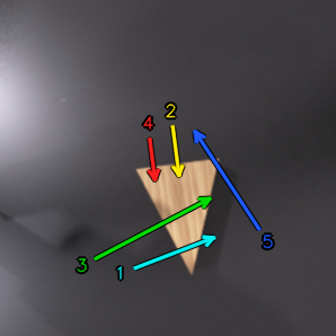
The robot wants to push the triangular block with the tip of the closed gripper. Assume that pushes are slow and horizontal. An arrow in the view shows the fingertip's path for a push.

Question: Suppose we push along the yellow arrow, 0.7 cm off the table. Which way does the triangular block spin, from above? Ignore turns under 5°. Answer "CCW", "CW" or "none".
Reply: none
